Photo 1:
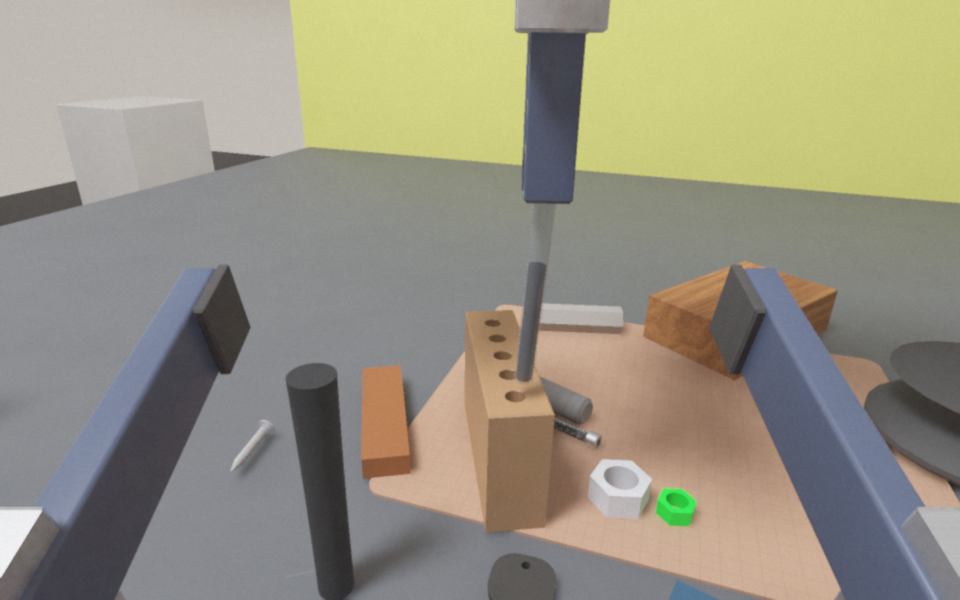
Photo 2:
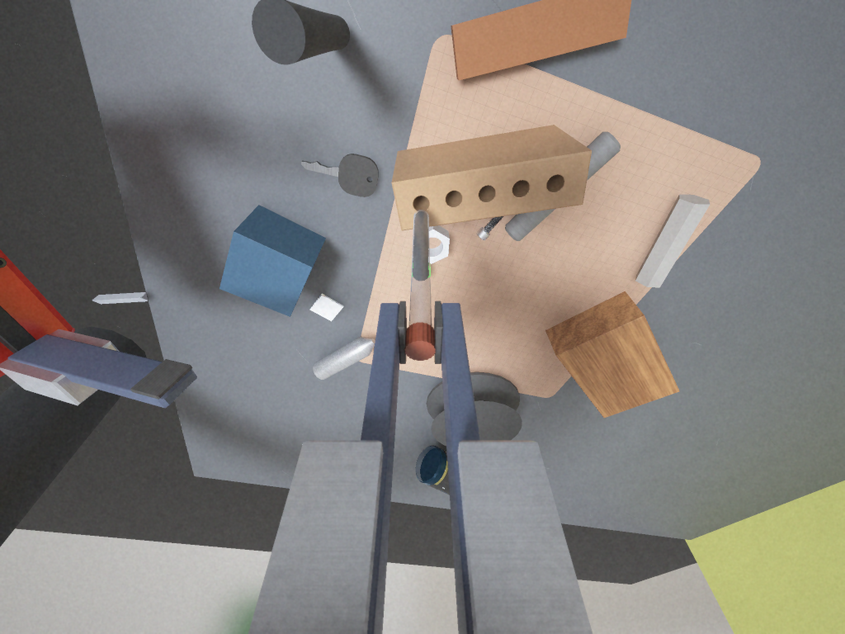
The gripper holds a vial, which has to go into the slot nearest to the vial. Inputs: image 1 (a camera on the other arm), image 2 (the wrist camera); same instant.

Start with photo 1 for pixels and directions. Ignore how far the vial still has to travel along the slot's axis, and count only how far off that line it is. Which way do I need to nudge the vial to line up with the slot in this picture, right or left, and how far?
Left, 3.2 mm
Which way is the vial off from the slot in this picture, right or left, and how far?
Right, 3.2 mm
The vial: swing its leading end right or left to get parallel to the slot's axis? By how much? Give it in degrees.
3 deg right
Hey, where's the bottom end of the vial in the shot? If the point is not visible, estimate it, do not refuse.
(523, 379)
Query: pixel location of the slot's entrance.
(515, 396)
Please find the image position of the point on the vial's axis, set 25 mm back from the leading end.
(529, 328)
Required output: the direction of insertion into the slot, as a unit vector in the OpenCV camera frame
[-0.02, 0.91, 0.41]
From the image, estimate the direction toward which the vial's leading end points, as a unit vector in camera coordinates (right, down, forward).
[-0.07, 0.91, 0.41]
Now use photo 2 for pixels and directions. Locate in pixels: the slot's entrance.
(421, 204)
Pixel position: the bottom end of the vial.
(421, 216)
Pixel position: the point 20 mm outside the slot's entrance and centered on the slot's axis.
(421, 219)
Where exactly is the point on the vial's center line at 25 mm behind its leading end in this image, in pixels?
(421, 240)
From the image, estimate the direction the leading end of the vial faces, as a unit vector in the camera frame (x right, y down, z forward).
[0.01, -0.69, 0.72]
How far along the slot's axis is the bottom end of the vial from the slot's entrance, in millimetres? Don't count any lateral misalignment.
8.5 mm
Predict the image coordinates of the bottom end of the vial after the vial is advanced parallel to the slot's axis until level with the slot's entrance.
(421, 209)
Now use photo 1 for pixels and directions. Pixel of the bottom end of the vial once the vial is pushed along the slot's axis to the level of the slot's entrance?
(522, 396)
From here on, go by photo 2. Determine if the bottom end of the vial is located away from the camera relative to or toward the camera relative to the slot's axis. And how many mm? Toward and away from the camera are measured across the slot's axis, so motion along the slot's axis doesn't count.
3.2 mm away
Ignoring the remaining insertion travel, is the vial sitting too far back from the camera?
Yes.
